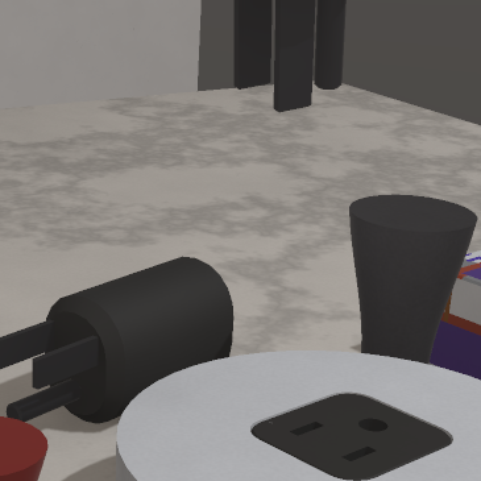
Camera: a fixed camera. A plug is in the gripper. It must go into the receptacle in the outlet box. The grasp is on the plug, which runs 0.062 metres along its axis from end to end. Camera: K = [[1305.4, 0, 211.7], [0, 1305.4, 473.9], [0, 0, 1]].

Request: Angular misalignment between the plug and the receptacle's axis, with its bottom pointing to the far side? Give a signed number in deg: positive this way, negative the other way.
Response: +7.8

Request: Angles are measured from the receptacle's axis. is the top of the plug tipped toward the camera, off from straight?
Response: yes

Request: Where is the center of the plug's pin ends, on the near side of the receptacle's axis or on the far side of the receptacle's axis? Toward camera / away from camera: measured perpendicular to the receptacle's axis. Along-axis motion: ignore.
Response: Far side

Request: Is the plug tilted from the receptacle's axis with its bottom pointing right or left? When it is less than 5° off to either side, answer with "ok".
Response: ok

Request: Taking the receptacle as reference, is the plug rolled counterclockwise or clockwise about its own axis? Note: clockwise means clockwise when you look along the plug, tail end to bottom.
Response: Clockwise
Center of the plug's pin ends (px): [298, 92]
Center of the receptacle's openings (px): [351, 433]
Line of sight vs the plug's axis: 71.2°
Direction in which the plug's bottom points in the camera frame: [0.01, 0.82, 0.58]
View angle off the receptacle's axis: 64.6°
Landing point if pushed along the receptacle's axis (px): [273, 408]
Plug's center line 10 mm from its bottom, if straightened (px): [303, 29]
